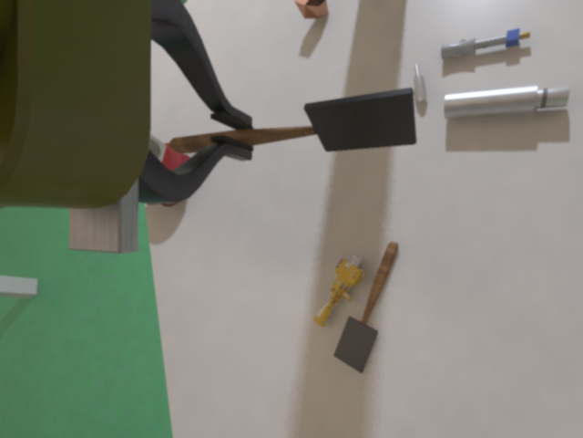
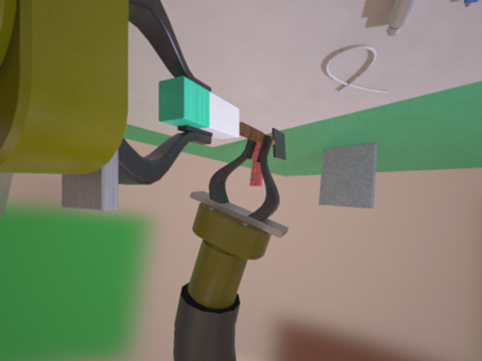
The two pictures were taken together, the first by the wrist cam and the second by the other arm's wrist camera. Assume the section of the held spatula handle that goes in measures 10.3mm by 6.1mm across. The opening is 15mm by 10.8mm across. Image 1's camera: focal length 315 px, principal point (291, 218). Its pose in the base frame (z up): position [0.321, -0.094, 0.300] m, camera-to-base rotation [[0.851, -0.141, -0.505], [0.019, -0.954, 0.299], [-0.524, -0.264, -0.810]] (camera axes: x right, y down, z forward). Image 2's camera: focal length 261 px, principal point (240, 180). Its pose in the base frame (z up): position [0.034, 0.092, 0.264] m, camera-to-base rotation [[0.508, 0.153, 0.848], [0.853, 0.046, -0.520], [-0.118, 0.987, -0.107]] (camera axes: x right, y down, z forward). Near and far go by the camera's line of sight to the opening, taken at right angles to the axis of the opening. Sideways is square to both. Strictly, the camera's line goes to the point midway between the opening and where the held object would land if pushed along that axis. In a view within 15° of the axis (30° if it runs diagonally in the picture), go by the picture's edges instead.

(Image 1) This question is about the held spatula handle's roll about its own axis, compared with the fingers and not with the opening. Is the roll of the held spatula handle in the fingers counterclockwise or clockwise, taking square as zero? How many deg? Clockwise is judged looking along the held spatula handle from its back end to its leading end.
22 deg clockwise

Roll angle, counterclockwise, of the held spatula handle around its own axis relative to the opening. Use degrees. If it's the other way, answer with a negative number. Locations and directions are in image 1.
-3

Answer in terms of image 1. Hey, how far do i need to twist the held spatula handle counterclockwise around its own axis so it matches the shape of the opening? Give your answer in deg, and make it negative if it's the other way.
3

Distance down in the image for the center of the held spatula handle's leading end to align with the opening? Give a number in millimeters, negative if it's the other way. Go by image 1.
0

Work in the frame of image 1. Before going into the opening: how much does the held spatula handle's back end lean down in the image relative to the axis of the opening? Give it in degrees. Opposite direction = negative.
0

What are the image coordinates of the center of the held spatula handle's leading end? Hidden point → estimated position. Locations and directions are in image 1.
(172, 146)

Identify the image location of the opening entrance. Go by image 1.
(150, 148)

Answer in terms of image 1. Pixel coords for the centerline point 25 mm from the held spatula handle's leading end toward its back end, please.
(210, 142)

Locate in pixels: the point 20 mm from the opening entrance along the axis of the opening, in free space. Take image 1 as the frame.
(177, 145)

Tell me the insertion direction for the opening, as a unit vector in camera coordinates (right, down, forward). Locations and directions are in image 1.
[-0.91, -0.01, 0.41]

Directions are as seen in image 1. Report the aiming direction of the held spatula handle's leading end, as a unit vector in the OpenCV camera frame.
[-0.91, -0.01, 0.41]

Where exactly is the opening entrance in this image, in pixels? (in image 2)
(228, 123)

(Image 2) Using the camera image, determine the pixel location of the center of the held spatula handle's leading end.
(238, 127)

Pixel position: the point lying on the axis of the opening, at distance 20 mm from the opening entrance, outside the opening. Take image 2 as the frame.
(241, 129)

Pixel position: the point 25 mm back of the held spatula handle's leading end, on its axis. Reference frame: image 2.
(252, 133)

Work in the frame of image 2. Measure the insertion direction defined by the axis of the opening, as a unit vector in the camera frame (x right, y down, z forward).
[-0.42, 0.00, -0.91]

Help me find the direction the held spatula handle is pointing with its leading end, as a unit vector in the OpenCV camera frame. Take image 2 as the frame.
[-0.42, 0.00, -0.91]

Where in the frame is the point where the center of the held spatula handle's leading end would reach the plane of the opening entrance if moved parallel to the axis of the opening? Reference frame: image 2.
(228, 123)

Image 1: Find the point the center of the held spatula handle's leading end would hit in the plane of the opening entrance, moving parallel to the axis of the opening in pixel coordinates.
(150, 149)

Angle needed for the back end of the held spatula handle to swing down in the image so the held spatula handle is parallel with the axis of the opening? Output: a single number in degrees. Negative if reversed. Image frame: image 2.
0

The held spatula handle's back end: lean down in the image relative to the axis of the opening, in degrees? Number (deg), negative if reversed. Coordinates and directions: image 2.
0
